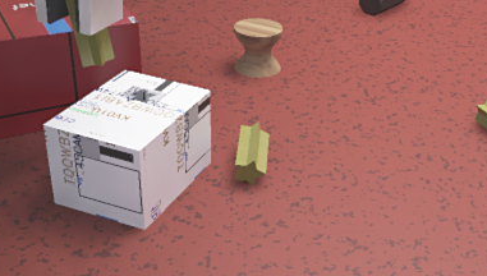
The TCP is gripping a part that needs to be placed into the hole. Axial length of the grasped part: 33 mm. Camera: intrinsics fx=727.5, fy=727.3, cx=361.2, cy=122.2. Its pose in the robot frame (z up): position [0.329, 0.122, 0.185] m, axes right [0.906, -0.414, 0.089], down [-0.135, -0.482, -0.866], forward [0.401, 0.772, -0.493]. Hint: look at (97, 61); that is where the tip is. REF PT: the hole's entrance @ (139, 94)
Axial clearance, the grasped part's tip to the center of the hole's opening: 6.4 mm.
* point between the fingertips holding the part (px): (81, 19)
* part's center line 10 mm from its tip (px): (91, 39)
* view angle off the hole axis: 62°
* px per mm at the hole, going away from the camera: 1.1
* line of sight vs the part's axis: 69°
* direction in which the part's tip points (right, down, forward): [0.06, 0.88, 0.48]
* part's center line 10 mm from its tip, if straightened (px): (95, 39)
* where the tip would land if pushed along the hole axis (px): (98, 74)

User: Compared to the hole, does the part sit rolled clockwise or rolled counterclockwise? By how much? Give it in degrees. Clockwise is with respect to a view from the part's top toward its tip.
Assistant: 0°

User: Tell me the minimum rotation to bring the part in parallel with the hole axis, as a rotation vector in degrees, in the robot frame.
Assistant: [4, 7, 0]

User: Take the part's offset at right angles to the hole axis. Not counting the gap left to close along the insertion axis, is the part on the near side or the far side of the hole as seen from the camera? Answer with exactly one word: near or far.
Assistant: far

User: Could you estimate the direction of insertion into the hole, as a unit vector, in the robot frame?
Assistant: [0.00, 0.00, -1.00]

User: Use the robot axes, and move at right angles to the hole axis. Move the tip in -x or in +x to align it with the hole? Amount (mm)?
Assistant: 13 mm +x

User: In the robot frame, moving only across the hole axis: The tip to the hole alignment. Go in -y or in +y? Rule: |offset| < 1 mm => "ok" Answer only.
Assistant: -y

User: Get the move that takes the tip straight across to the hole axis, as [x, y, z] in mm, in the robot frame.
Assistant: [13.2, -23.1, 0.0]
